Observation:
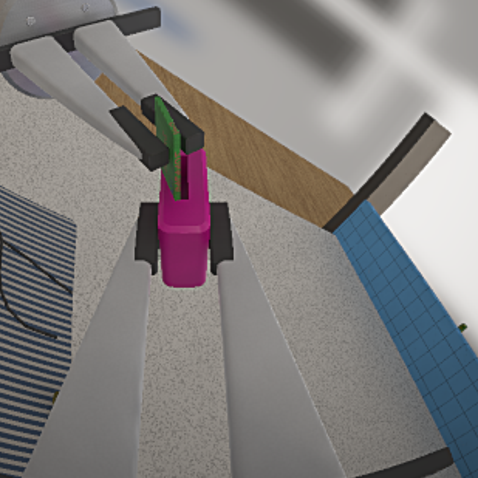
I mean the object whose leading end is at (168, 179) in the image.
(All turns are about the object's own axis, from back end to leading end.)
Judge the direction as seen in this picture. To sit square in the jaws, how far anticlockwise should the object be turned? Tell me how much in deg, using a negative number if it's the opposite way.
17.1
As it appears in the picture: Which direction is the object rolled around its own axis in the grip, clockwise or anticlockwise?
clockwise
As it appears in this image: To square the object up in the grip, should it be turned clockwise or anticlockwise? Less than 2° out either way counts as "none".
anticlockwise
